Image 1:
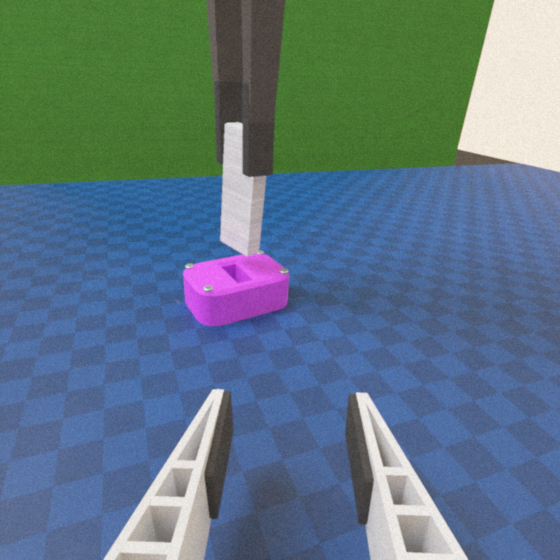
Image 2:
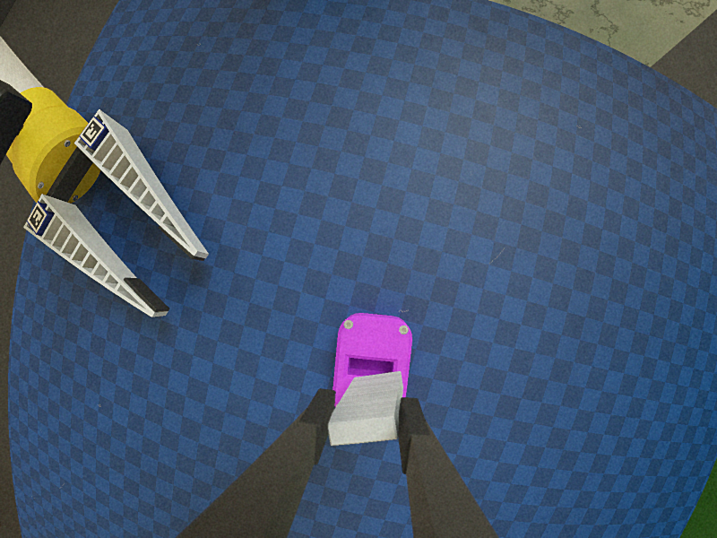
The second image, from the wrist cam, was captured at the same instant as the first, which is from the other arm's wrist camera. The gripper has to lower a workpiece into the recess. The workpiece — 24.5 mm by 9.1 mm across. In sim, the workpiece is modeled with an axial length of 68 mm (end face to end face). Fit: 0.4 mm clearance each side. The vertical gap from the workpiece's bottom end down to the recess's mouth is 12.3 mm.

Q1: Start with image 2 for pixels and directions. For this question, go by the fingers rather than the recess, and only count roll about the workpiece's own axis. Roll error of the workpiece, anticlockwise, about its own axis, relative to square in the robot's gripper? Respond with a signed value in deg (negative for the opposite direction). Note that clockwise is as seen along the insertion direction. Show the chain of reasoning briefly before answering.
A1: Across its leading end, its midline runs from (357, 385) to (400, 379)
Square in the fingers, that would run from (357, 379) to (400, 384)
So it's rolled about 15° anticlockwise
So: 15
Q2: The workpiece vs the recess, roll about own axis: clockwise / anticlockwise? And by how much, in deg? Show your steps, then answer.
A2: Across its leading end, its midline runs from (357, 385) to (400, 379)
Matched to the recess, that would run from (357, 379) to (400, 384)
So it's rolled about 15° anticlockwise
So: 15° anticlockwise
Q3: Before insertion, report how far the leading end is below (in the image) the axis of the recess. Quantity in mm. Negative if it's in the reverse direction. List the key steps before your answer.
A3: Leading end at (378, 382), recess at (370, 369)
Gap along the axis ≈ 12.3 mm
Pushed straight in, it lands at (378, 376)
Its miss has a component of 7.8 px toward the bottom of the picture
Scale that way ≈ 1.74 px/mm
Offset = 7.8 / 1.74 = 4.5 mm
So: 4.5
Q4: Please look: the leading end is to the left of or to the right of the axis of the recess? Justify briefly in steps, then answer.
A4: Leading end at (378, 382), recess at (370, 369)
Gap along the axis ≈ 12.3 mm
Pushed straight in, it lands at (378, 376)
Its miss has a component of 8.5 px to the right
Scale that way ≈ 1.81 px/mm
Offset = 8.5 / 1.81 = 4.7 mm
So: right
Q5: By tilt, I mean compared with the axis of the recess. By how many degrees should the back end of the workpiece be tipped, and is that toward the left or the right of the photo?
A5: 5°, toward the right.
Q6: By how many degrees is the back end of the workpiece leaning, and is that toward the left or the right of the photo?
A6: 5°, toward the left.
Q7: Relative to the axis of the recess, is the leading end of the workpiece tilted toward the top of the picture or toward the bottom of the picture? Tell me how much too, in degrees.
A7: 1° up
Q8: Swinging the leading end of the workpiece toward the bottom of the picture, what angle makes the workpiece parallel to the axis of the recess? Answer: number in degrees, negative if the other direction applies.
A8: 1
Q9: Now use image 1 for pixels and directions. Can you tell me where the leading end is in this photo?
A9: (239, 247)
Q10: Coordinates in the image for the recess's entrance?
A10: (237, 270)
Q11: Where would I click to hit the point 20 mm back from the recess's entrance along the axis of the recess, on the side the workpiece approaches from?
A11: (236, 239)
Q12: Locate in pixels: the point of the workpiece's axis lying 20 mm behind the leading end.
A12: (241, 216)
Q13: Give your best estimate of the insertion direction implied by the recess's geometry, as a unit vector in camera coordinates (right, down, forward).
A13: [-0.04, 0.88, 0.47]
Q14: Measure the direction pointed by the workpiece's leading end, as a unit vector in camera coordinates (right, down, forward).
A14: [-0.11, 0.85, 0.51]
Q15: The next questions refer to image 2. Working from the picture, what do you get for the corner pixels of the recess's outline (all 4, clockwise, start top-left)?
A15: (348, 358), (394, 362), (392, 379), (346, 375)
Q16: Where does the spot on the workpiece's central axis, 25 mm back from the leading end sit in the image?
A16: (373, 396)
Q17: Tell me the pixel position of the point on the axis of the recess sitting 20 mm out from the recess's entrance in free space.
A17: (369, 377)
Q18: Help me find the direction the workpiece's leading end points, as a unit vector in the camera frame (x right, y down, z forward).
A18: [0.14, 0.02, 0.99]
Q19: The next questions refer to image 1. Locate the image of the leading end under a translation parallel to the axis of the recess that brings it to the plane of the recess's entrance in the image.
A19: (239, 266)
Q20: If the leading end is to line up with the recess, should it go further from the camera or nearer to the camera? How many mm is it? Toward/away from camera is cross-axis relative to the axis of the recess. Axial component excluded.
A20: 6.3 mm nearer
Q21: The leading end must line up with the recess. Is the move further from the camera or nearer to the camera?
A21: nearer
